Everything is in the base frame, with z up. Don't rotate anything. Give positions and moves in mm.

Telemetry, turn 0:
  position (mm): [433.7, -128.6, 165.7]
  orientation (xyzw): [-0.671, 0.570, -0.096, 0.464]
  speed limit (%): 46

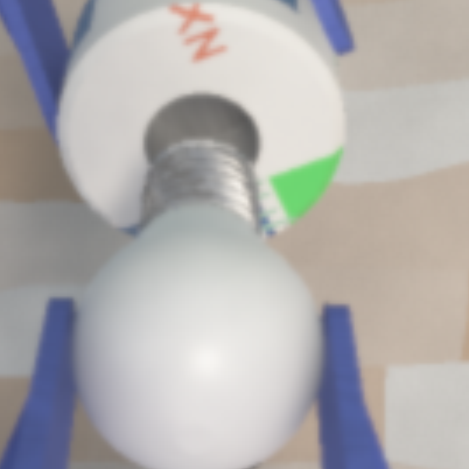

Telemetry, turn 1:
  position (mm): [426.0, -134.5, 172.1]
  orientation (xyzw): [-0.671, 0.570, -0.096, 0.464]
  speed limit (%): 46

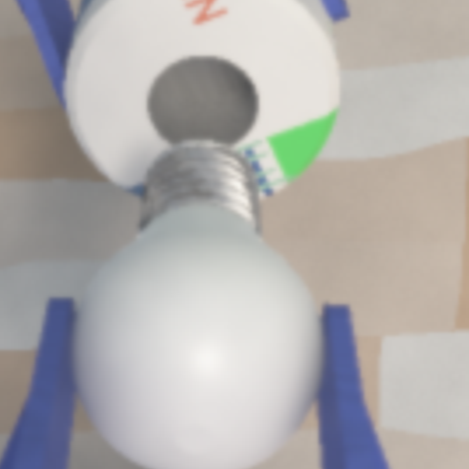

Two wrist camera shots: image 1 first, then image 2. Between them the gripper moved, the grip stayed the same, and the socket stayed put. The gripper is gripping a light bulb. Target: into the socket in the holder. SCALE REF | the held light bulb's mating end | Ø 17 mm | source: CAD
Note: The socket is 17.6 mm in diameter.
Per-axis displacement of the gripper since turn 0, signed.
[-7.7, -5.9, 6.4]
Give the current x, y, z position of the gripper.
[426.0, -134.5, 172.1]
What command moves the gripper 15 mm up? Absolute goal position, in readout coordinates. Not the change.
[426.0, -134.5, 187.1]
